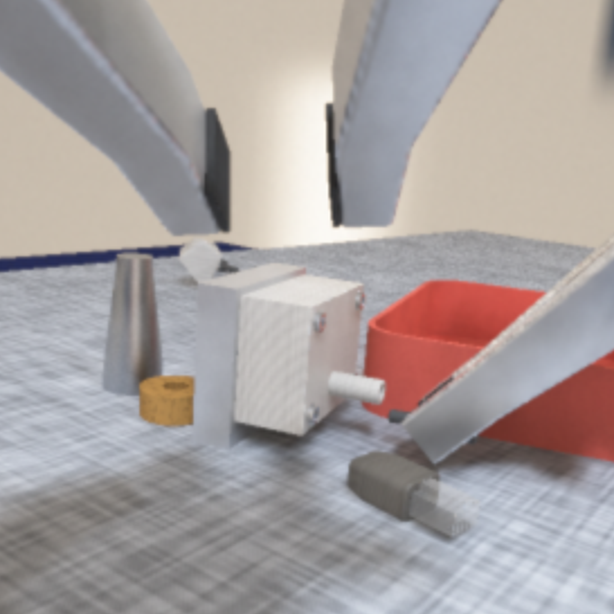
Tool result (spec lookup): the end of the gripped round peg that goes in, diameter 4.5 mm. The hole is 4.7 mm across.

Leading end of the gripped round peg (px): [389, 415]
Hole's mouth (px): [381, 392]
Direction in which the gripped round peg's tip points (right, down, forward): [-0.95, -0.13, 0.29]
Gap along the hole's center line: 3 mm
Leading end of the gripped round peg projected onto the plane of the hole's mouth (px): [380, 413]

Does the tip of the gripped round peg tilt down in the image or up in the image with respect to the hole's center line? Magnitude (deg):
Hard to tell from this view: probably between 9° up and 26° down. A closer look or another angle would help.

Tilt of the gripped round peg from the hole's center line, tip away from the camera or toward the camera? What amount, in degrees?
Can't tell exactly from this view: probably between 25° toward and 15° away. A closer look or another angle would help.

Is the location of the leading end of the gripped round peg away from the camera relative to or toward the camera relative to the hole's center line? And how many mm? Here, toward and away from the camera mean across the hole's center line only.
Hard to tell from this view: probably between 6 mm toward and 7 mm away. I'd look again from closer, or from another side.
